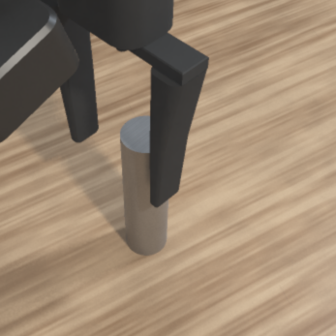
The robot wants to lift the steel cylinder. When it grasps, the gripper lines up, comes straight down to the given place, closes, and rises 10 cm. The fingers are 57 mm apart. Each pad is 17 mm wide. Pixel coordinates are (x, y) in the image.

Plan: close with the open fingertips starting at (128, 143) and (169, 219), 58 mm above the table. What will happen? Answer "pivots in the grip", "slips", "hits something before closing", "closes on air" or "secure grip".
secure grip
